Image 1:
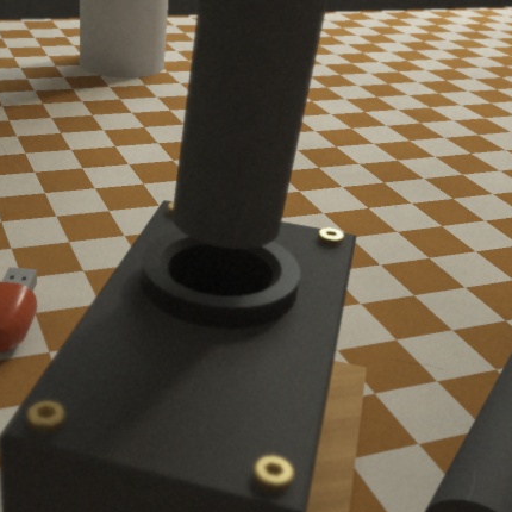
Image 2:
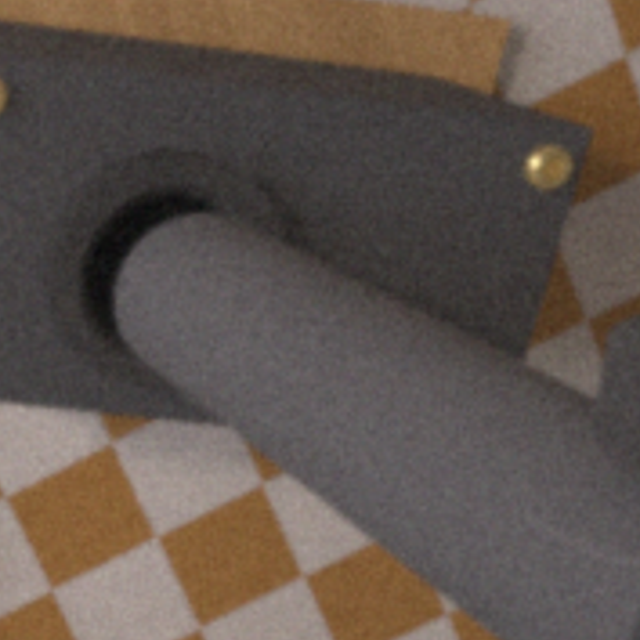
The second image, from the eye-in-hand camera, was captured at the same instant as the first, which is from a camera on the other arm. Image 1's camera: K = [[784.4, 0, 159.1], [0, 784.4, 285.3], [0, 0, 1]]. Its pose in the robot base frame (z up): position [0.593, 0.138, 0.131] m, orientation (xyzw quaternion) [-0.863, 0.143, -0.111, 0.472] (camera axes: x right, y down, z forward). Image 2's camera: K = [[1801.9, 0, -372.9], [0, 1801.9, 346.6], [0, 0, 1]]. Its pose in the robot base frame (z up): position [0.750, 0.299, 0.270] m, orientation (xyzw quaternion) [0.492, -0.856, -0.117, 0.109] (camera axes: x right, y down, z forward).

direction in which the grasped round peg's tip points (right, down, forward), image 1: [-0.10, 0.84, 0.53]
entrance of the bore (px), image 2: (170,275)
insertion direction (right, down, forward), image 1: [-0.06, 0.85, 0.53]
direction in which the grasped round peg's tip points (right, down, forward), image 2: [-0.07, -0.26, 0.96]
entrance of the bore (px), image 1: (220,263)
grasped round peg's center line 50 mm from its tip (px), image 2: (390,417)
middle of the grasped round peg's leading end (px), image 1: (225,221)
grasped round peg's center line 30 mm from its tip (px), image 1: (252,63)
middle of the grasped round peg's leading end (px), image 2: (196,295)
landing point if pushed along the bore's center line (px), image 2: (170,275)
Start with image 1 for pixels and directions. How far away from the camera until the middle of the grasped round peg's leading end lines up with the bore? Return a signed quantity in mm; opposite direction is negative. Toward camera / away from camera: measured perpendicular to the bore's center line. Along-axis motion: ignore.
0.0
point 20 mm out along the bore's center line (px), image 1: (231,168)
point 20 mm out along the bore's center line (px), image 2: (231,321)
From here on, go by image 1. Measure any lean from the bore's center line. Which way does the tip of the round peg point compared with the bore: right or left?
Left
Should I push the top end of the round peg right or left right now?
Left
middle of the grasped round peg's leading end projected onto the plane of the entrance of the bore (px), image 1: (221,263)
